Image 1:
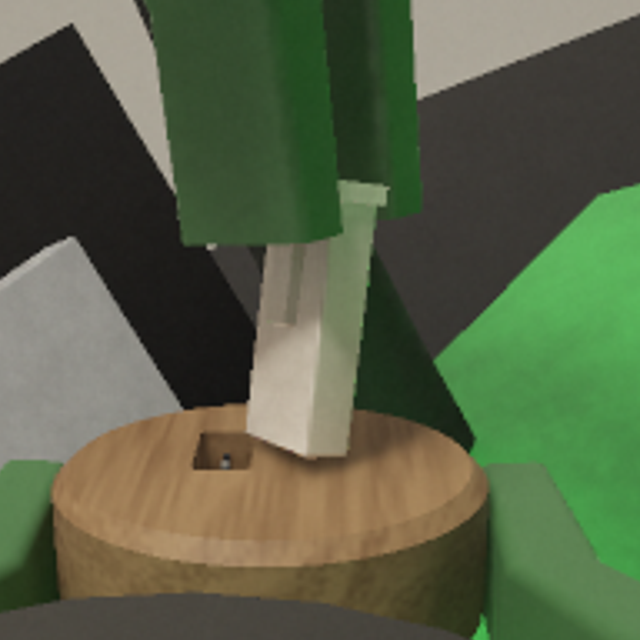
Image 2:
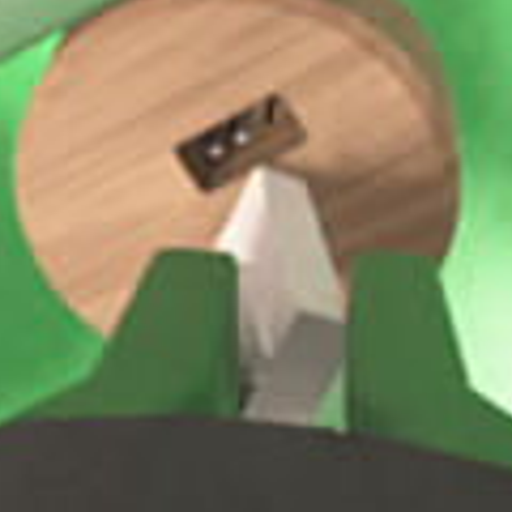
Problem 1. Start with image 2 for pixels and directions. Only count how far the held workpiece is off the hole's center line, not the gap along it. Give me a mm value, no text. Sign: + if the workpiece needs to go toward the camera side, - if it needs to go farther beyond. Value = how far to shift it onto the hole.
8

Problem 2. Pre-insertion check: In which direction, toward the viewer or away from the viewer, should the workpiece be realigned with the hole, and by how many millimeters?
Toward the viewer, 8 mm

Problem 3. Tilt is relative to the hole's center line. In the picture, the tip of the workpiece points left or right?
left

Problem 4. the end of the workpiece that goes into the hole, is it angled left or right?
left

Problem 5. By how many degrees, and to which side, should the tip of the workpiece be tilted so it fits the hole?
11° to the right

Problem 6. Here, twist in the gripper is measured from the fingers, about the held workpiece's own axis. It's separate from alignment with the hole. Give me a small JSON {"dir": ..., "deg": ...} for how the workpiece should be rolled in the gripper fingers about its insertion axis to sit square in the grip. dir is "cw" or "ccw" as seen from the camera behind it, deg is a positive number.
{"dir": "ccw", "deg": 26}

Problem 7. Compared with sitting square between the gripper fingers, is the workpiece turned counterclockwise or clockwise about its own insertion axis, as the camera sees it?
Clockwise

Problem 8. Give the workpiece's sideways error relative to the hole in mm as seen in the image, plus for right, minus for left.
+3 mm

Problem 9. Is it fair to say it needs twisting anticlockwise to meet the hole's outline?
No

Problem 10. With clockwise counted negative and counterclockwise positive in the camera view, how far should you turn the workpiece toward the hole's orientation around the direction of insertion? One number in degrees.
-34°

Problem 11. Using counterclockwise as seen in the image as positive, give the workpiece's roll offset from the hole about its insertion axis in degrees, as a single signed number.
34
